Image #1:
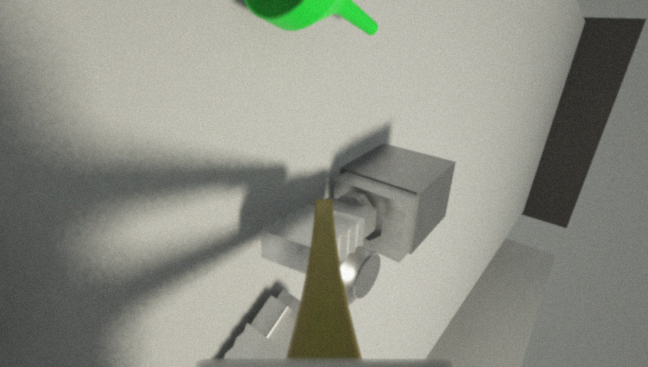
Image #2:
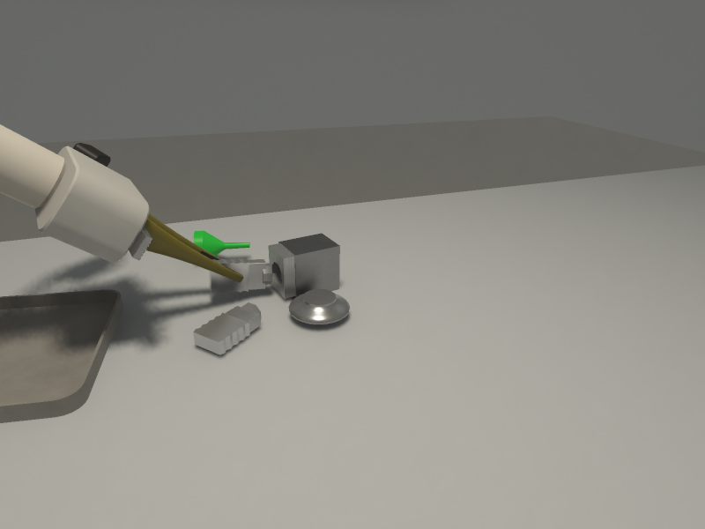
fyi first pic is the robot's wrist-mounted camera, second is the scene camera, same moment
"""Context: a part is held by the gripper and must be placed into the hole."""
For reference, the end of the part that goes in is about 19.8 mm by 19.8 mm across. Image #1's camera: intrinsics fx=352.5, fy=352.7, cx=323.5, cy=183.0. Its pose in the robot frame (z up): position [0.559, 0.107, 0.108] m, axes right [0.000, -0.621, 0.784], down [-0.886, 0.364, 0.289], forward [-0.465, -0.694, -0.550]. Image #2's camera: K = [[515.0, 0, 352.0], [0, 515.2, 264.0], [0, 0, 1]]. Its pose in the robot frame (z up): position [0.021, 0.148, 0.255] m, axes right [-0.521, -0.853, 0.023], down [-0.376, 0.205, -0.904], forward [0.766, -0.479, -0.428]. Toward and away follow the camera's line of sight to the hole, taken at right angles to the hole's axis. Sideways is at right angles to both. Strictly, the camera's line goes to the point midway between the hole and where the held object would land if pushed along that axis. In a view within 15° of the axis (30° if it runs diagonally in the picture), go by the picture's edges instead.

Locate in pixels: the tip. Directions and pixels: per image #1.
[356, 209]

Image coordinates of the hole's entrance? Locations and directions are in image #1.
[363, 220]

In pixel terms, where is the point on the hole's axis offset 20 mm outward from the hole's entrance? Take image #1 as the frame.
[342, 238]

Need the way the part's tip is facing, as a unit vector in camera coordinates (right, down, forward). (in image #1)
[0.52, -0.23, 0.82]

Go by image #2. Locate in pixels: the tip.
[270, 273]

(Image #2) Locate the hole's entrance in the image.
[276, 273]

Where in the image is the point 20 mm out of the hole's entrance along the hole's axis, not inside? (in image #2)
[258, 278]

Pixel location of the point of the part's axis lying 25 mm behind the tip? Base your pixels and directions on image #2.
[245, 274]

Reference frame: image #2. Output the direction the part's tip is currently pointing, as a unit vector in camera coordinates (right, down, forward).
[0.92, -0.04, 0.38]

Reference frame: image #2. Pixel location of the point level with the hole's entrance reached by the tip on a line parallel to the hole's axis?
[273, 272]

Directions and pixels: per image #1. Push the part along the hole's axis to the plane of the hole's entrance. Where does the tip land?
[360, 206]

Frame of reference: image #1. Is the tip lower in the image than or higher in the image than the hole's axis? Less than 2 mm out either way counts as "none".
higher

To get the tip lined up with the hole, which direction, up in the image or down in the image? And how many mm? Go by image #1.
7.0 mm down

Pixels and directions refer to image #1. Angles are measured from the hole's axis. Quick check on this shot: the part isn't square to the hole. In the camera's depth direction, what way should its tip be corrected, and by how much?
Toward the camera, 11.7°

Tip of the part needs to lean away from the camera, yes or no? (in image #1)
No

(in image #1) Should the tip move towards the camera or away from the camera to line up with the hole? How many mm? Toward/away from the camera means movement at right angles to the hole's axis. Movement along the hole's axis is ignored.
4.5 mm away

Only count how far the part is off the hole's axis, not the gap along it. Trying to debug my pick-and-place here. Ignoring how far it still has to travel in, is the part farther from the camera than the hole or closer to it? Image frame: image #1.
Closer
